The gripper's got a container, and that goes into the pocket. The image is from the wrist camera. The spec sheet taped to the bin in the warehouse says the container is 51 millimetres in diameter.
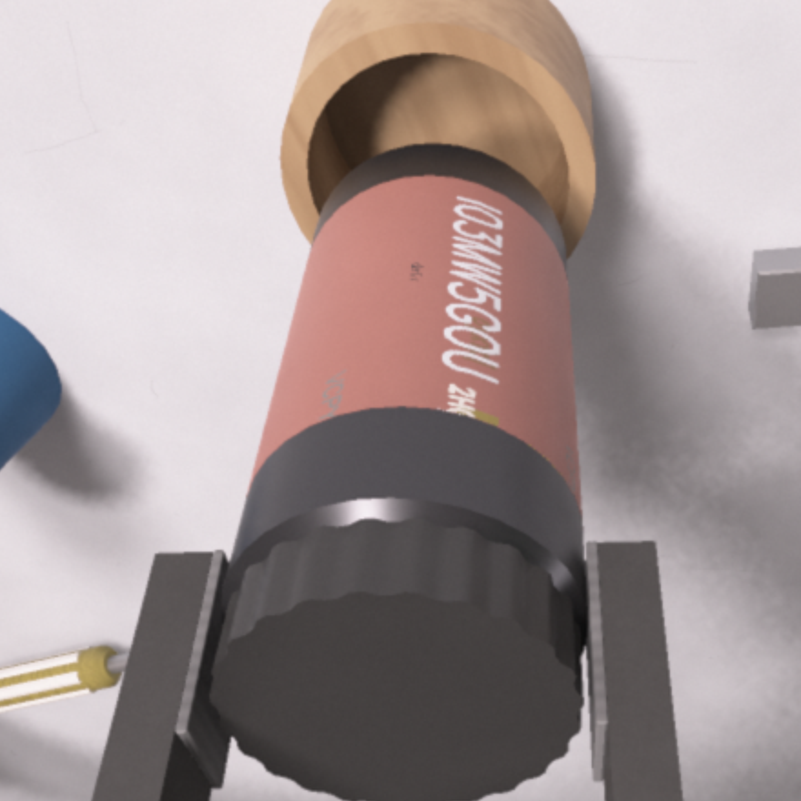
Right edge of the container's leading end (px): (554, 278)
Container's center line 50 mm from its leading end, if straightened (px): (424, 436)
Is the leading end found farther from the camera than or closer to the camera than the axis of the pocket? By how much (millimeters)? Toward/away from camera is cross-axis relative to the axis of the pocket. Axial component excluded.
Farther, 8.0 mm
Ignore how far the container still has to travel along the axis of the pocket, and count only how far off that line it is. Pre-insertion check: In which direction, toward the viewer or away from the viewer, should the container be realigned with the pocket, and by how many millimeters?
Toward the viewer, 8.0 mm
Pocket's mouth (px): (439, 185)
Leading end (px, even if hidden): (441, 262)
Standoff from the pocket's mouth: 14.4 mm
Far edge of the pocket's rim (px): (428, 293)
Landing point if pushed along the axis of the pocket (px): (445, 221)
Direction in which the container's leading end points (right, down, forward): [-0.01, -0.74, 0.67]
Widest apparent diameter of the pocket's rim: 265 px
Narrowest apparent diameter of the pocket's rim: 237 px
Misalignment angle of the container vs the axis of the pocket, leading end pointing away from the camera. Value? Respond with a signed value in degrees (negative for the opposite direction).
5
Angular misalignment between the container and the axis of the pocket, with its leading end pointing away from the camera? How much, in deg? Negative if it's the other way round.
5
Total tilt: 5 degrees
